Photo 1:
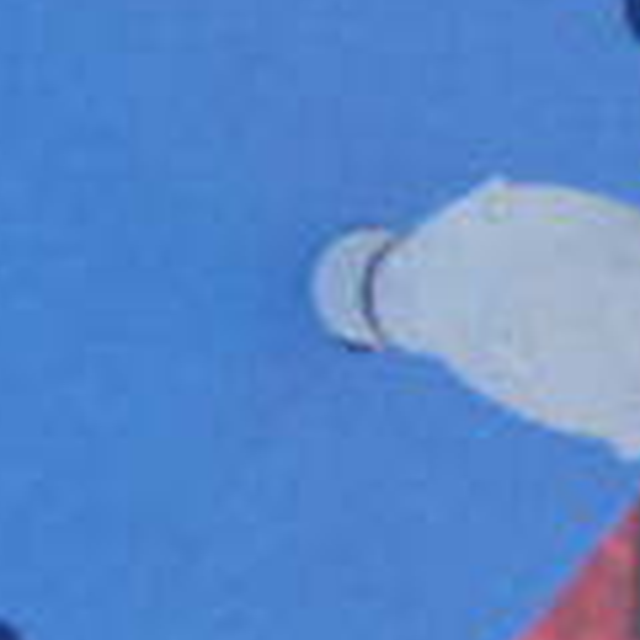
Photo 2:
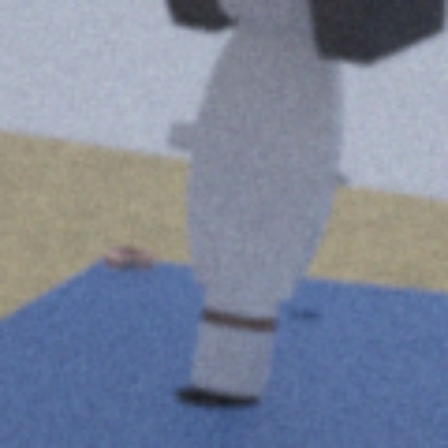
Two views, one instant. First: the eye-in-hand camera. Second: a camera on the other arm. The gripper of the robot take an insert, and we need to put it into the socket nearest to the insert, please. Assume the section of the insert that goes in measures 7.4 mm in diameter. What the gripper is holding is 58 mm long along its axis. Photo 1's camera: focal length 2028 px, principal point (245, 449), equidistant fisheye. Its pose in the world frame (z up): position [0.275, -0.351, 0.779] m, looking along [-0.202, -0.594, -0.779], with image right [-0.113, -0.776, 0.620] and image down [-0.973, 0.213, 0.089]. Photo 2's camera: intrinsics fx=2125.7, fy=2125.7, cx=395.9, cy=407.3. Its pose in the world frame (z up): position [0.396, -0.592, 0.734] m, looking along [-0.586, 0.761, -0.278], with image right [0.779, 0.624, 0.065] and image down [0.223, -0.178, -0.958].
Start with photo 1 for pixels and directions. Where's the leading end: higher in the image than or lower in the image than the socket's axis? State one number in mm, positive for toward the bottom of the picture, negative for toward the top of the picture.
0
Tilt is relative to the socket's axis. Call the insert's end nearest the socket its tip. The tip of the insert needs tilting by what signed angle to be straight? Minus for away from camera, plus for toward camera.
+10°
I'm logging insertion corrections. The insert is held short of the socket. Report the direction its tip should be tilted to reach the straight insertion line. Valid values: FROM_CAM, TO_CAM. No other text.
TO_CAM
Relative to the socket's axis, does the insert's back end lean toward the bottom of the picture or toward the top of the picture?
down
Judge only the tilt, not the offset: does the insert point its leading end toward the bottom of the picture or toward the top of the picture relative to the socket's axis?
up
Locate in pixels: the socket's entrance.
(364, 288)
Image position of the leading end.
(358, 286)
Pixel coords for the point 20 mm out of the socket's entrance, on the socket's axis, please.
(580, 298)
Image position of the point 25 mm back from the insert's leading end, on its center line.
(582, 314)
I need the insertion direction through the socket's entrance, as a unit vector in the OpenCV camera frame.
[-0.62, -0.09, 0.78]
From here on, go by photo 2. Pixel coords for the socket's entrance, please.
(217, 396)
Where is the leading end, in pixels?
(227, 388)
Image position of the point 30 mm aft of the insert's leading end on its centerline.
(277, 89)
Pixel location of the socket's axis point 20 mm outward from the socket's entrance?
(225, 198)
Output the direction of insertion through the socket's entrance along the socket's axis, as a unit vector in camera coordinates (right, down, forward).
[-0.07, 0.96, 0.28]
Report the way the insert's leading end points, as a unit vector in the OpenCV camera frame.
[-0.17, 0.98, 0.13]
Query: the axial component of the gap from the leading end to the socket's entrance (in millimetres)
1 mm
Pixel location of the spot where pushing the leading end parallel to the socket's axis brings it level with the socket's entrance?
(227, 395)
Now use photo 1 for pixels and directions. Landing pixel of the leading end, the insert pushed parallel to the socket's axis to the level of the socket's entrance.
(350, 285)
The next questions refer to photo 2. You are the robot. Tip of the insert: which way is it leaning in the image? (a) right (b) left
b
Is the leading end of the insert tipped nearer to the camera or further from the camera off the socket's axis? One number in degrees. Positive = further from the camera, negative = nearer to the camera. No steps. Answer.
-8
